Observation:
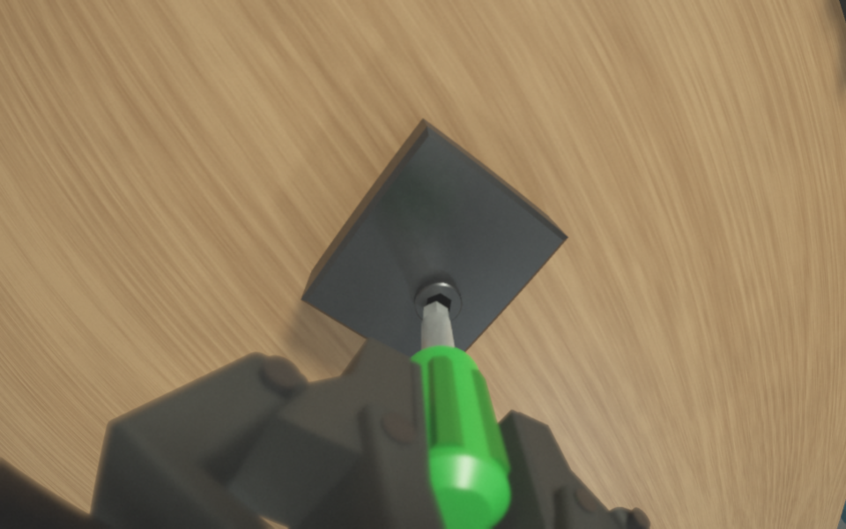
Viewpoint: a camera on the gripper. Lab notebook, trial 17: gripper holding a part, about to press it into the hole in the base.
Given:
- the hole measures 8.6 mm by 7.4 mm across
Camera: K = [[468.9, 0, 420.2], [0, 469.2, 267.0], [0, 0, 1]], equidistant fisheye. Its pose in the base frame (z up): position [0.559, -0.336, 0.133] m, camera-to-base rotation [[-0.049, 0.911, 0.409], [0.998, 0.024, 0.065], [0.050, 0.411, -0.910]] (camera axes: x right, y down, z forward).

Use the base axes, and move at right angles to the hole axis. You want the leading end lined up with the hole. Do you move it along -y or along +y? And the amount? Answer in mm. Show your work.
Move right ≈ 1.4 mm, along [-0.20, 0.98, 0.00]
Move farther from the camera ≈ -1.2 mm, along [0.98, 0.20, 0.00]
y: 1.4 × 0.98 + -1.2 × 0.2 = 1.1 mm
So: +y, 1.1 mm
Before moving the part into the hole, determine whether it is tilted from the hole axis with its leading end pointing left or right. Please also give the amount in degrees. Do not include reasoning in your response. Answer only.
Right, 1°
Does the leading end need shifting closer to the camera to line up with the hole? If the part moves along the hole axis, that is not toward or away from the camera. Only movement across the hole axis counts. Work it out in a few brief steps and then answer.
Leading end at [435, 313], hole at [438, 305]
Gap along the axis ≈ 2.6 mm
Pushed straight in, it lands at [434, 309]
Its miss has a component of 3.5 px farther from the camera
Scale that way ≈ 2.87 px/mm
Offset = 3.5 / 2.87 = 1.2 mm
So: Yes
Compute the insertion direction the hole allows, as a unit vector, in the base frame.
[0.00, 0.00, -1.00]
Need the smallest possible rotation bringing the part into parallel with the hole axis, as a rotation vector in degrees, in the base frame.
[-3, 11, 0]
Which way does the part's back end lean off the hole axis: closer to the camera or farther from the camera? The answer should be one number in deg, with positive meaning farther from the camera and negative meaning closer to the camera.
-11
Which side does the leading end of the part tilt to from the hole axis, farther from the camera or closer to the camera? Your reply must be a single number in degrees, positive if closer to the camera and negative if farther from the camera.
-11
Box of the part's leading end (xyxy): [424, 303, 445, 324]
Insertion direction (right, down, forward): [-0.05, -0.41, 0.91]
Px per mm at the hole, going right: 3.3
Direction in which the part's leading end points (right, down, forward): [0.00, -0.23, 0.97]
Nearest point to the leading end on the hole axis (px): [439, 309]
